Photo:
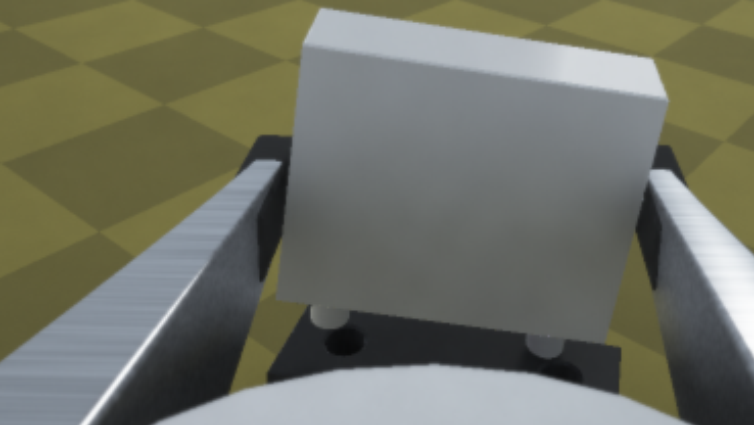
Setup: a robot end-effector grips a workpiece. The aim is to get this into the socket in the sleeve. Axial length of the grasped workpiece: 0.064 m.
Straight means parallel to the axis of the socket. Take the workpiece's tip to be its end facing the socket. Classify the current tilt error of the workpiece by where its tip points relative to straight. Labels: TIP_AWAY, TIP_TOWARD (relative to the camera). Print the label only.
TIP_AWAY
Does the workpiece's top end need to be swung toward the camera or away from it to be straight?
The top end needs to be swung away from the camera.
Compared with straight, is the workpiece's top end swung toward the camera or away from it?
The top end is swung toward the camera.
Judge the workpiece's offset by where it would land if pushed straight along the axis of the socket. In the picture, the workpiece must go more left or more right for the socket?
More right
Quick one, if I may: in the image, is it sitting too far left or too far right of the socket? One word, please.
left
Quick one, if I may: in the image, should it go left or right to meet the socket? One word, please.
right
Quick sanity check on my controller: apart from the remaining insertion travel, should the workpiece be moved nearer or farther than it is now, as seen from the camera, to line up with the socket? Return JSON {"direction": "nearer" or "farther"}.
{"direction": "nearer"}
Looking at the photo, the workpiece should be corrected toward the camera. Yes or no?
Yes
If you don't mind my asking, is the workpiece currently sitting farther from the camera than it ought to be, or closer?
farther
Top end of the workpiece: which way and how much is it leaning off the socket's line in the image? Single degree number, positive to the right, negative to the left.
7°
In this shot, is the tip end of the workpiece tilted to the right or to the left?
It's tilted to the left.
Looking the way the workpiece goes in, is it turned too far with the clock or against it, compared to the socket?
Against it
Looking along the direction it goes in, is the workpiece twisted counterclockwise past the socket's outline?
Yes.
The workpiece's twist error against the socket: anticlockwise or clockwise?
The twist error is anticlockwise.
